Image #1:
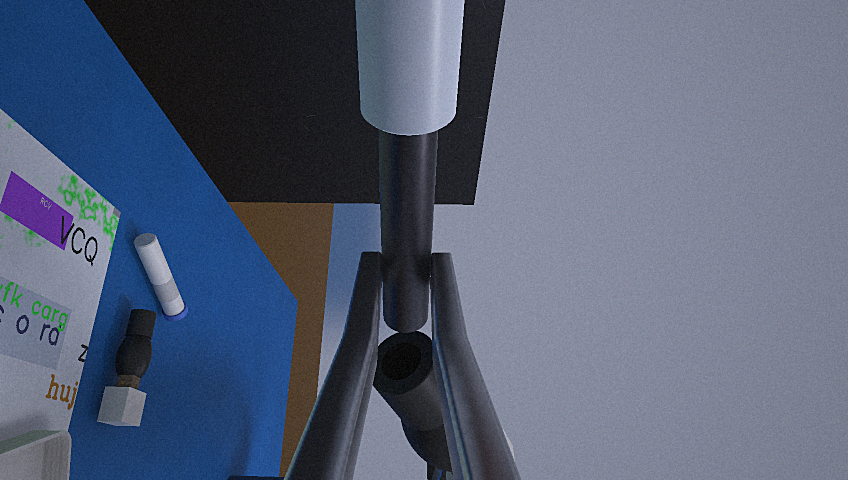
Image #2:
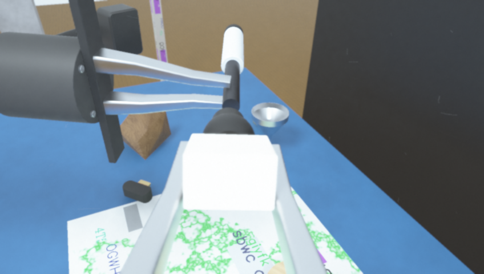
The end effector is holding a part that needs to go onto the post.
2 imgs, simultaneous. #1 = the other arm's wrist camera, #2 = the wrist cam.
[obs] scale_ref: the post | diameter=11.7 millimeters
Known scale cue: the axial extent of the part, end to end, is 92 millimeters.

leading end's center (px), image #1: (401, 360)
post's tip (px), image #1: (405, 314)
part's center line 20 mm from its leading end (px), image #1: (426, 395)
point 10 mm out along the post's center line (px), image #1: (405, 338)
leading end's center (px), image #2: (228, 124)
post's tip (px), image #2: (230, 106)
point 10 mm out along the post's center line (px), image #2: (230, 115)
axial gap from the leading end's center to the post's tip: 0.0186 m
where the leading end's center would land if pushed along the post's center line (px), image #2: (229, 108)
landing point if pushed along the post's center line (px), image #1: (401, 318)

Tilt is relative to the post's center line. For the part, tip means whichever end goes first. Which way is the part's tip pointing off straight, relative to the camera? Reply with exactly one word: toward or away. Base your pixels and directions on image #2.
away

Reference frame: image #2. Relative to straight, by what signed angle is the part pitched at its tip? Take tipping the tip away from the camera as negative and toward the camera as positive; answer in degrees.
-23°

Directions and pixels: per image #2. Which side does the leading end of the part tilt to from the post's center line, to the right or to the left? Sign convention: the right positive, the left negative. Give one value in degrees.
-1

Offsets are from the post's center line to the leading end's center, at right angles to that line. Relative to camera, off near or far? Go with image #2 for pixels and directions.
Far

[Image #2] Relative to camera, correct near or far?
Near

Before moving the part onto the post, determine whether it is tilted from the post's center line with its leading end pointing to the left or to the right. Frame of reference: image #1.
left

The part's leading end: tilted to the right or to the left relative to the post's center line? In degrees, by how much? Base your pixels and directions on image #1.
left, 23°

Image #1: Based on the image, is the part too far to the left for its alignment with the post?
Yes

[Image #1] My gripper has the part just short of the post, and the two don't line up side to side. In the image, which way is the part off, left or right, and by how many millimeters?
Left, 1.1 mm
